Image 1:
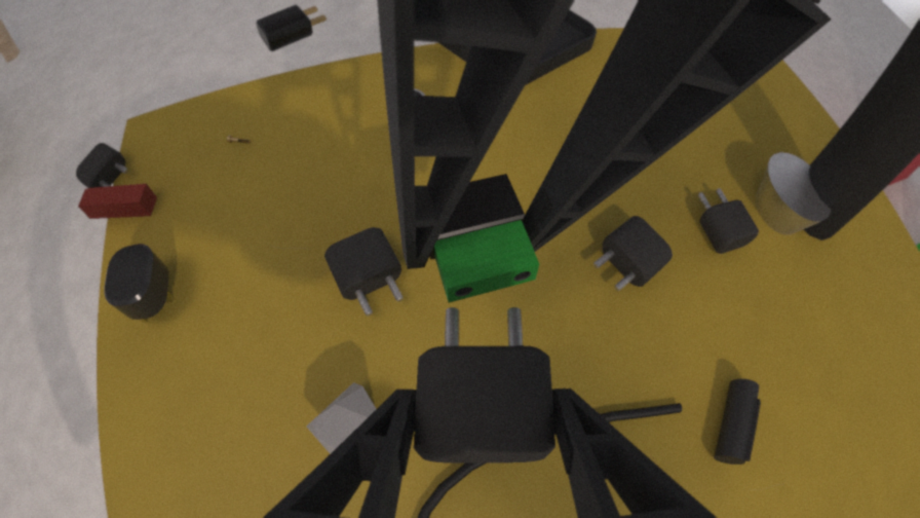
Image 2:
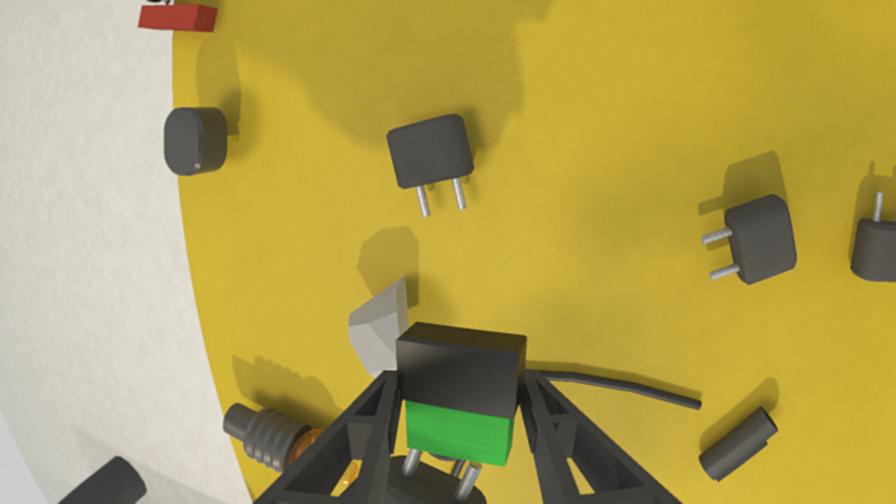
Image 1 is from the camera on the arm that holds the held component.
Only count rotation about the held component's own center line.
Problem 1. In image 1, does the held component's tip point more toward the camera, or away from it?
Away
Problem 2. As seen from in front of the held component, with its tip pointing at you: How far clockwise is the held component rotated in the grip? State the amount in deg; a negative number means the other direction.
0
